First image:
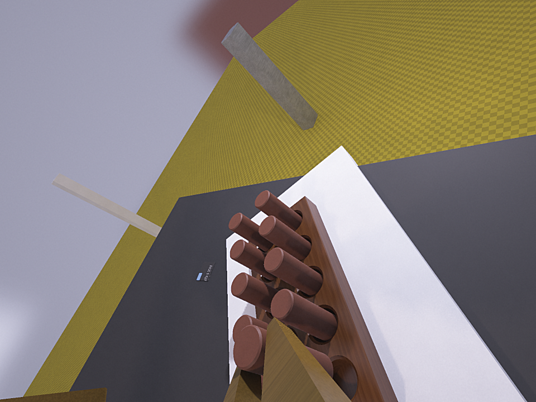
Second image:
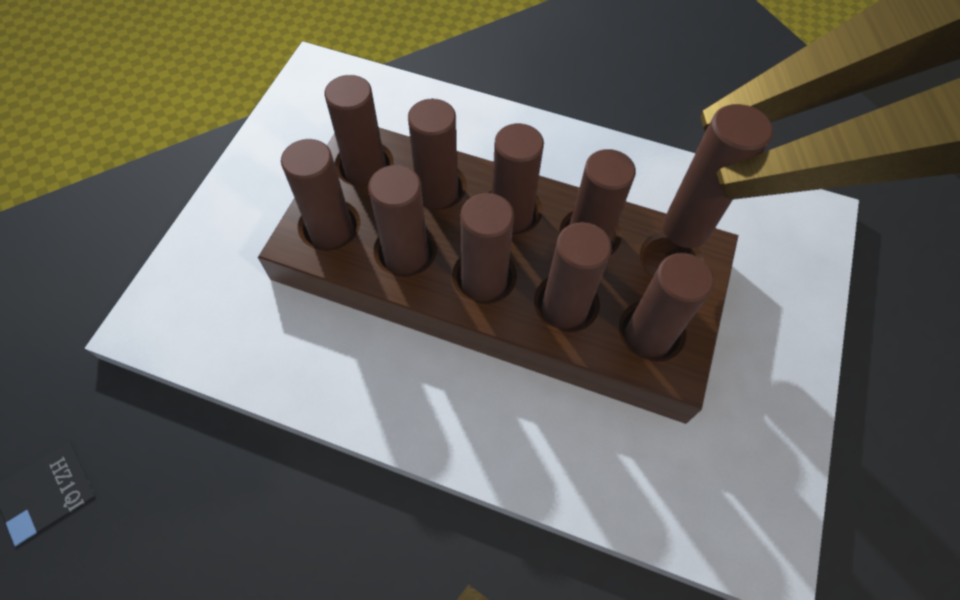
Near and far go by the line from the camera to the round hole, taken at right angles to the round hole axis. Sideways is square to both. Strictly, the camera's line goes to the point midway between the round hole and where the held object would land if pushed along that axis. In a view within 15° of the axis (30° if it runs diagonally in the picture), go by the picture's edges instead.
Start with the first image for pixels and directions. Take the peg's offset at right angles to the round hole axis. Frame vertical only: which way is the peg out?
Toward the top

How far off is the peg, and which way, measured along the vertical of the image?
1 mm toward the top
